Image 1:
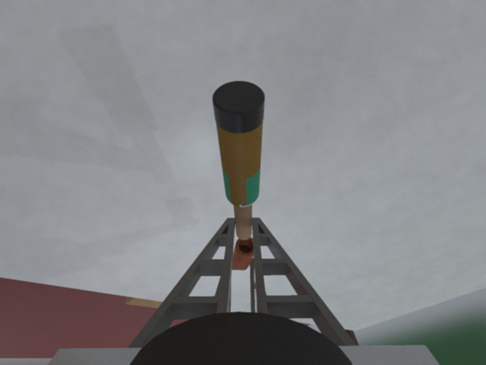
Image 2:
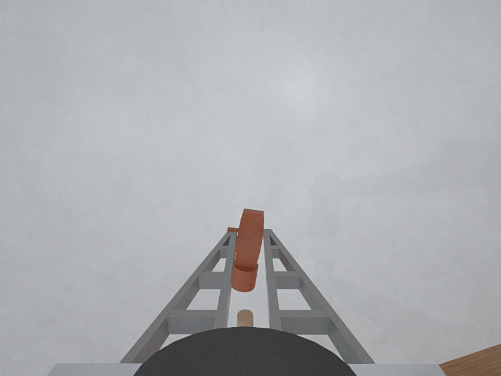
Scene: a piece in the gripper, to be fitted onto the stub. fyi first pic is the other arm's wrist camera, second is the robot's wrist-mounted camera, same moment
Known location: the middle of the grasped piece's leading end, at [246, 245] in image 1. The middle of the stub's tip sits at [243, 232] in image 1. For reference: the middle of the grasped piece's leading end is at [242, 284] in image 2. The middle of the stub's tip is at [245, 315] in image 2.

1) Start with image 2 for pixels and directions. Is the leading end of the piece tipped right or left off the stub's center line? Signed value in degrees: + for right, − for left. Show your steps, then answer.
Leading end at [242, 284]
30 mm back along its center line: [249, 240]
If it were straight, that would be at [241, 240]
The difference has a component of 7.6 px right
At about 1.69 px/mm, that's 7.6 / 1.69 = 4.5 mm
Its tail end leans asin(4.5 / 30) = 9° that way, so its leading end points left
=> -9

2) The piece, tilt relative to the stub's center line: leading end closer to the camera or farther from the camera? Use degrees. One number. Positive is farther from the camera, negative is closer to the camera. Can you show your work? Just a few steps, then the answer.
Leading end at [242, 284]
30 mm back along its center line: [249, 240]
If it were straight, that would be at [241, 240]
The difference has a component of 0.1 px closer to the camera
At about 0.79 px/mm, that's 0.1 / 0.79 = 0.1 mm
Its tail end leans asin(0.1 / 30) = 0° that way
=> 0
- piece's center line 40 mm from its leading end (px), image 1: [239, 263]
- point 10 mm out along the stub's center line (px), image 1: [244, 238]
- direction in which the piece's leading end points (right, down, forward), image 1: [0.13, -0.58, -0.80]
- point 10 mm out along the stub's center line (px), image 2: [244, 301]
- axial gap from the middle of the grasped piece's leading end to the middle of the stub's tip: 22.9 mm
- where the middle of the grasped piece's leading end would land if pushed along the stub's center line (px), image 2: [243, 314]
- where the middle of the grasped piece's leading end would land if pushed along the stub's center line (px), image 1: [245, 232]

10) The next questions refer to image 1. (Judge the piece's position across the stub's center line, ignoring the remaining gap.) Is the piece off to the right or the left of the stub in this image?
The right

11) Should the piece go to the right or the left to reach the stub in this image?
The left
